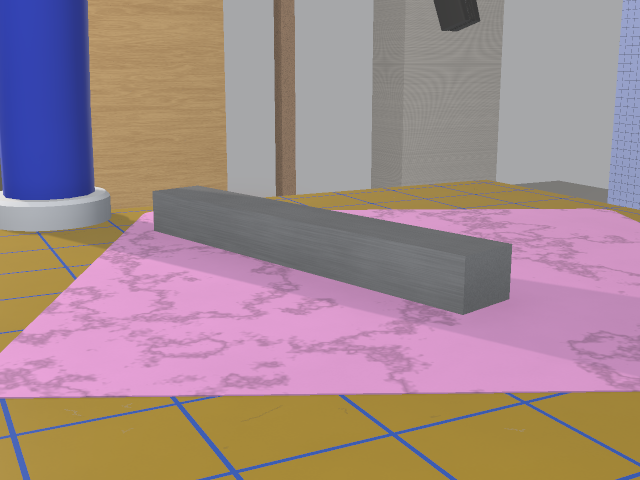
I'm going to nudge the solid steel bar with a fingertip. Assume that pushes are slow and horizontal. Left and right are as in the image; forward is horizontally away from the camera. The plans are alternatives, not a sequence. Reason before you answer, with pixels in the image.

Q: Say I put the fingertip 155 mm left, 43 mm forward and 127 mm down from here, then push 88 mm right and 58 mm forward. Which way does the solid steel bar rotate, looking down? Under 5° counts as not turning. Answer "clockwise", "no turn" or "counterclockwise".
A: Center of mass: (301, 236)
Path: (180, 249) to (326, 229)
Looking along the push, its line passes 31 mm left of the center of mass.
Pushing on the left turns it clockwise.
Answer: clockwise

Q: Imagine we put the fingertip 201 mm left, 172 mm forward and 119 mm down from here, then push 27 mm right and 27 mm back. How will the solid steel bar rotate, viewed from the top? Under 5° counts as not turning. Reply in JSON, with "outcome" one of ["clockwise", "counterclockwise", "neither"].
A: Center of mass: (301, 236)
Path: (148, 200) to (177, 206)
The line of the push goes through the center of mass.
That leaves almost no lever to turn it.
Answer: {"outcome": "neither"}

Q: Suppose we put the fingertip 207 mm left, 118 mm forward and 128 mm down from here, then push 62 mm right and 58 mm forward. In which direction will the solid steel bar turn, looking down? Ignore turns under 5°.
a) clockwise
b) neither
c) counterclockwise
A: Center of mass: (301, 236)
Path: (123, 226) to (222, 211)
Looking along the push, its line passes 132 mm left of the center of mass.
Pushing on the left turns it clockwise.
Answer: a

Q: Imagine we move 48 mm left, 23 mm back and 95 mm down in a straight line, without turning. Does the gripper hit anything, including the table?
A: Path of the gripper's tip: (460, 25) to (367, 217)
Height above the table: 135 mm to 40 mm
Nothing is in the way.
Answer: No.

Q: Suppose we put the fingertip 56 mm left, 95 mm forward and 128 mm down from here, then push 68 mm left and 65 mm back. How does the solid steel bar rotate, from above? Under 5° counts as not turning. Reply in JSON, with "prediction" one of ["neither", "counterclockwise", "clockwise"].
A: Center of mass: (301, 236)
Path: (343, 232) to (228, 255)
Looking along the push, its line passes 12 mm right of the center of mass.
Pushing on the right turns it counterclockwise.
Answer: {"prediction": "counterclockwise"}
